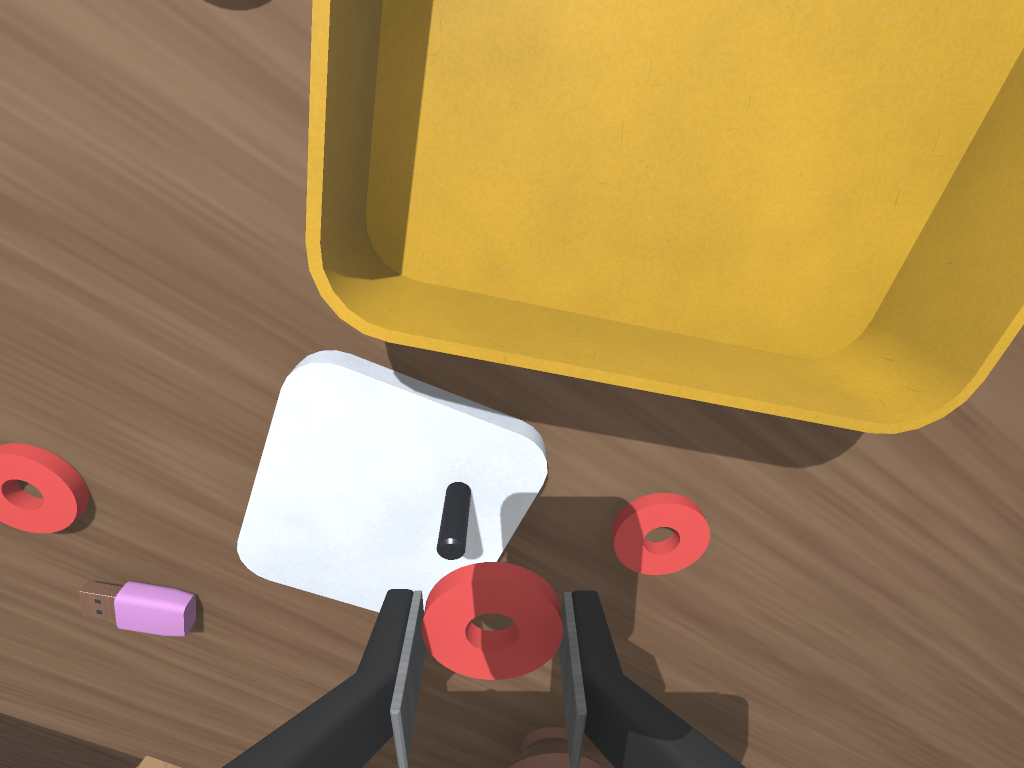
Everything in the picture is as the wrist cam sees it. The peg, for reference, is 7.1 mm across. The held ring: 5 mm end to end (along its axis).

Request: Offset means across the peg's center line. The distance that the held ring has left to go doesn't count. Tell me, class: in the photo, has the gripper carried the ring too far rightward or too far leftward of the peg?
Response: It has carried it too far rightward.

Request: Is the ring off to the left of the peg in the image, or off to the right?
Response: It's off to the right.

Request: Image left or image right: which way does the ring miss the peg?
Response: Image right

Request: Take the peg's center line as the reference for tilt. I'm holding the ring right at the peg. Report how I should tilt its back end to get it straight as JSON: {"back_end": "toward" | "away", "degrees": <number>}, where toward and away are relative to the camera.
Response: {"back_end": "away", "degrees": 2}

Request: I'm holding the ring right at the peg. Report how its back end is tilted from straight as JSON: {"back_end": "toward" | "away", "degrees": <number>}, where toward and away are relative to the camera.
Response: {"back_end": "toward", "degrees": 2}

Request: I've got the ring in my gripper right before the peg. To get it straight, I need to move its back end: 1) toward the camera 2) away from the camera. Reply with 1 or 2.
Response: 2
